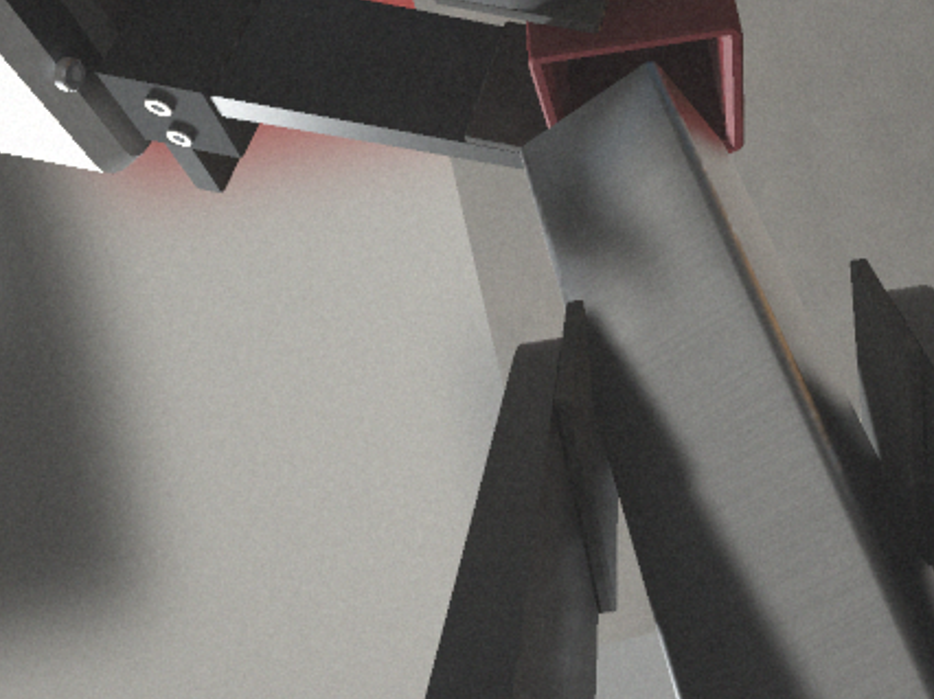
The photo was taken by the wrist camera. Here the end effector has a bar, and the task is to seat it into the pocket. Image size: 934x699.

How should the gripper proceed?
Tilt the bar's rear end 10° to the left and 9° further from the camera, pivoting on its tip. Roll it 24° clockwise, as seen from its rear end. Move the bar 3 mm to the right. Then guide it straight in.
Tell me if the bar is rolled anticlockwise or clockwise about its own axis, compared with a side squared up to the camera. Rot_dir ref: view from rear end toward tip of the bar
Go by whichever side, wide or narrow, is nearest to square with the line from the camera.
Anticlockwise
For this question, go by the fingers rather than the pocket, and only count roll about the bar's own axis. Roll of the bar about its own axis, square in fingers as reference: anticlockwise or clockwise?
Anticlockwise
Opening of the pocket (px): [645, 109]
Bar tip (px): [626, 150]
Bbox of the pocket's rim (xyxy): [549, 41, 728, 167]
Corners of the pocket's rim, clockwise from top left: [549, 67], [723, 41], [728, 145], [577, 167]
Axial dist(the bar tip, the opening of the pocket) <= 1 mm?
No
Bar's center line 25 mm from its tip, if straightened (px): [649, 330]
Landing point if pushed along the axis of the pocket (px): [621, 110]
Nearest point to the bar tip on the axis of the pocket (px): [651, 148]
